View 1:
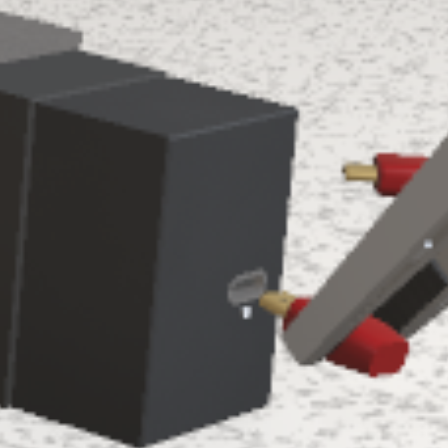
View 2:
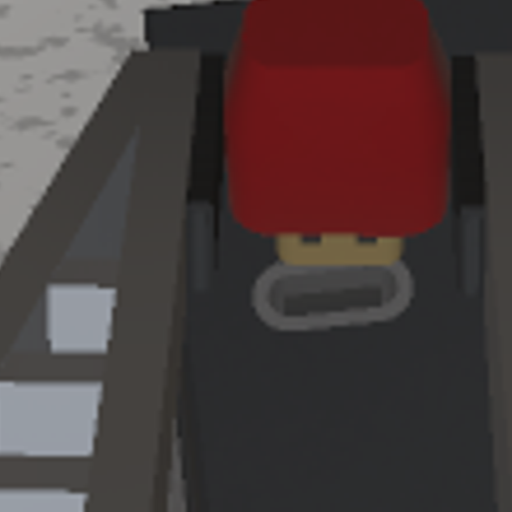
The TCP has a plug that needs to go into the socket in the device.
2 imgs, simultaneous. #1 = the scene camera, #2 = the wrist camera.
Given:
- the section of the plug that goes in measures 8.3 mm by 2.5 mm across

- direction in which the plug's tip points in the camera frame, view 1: [-0.75, -0.39, 0.54]
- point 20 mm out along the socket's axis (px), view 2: [337, 168]
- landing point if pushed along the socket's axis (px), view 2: [338, 283]
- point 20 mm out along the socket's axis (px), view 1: [346, 315]
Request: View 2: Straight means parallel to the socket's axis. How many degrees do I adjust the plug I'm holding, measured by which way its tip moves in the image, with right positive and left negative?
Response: -2°
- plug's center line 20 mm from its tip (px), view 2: [336, 71]
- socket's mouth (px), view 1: [247, 287]
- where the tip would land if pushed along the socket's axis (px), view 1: [245, 290]
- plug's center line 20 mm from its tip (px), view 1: [368, 348]
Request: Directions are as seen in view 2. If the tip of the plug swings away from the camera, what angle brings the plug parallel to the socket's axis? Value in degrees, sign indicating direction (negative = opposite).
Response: 10
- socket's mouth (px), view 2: [332, 291]
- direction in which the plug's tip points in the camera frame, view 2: [0.02, 0.61, 0.79]
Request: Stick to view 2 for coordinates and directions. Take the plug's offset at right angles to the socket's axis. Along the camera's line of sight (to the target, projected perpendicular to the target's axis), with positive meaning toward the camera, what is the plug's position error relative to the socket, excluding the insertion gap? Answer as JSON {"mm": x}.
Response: {"mm": -0.6}
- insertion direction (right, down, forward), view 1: [-0.78, -0.22, 0.59]
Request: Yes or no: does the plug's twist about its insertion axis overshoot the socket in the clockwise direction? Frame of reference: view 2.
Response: Yes
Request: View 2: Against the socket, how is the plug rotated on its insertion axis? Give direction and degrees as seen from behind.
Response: Clockwise 8°
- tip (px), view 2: [339, 251]
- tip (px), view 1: [272, 298]
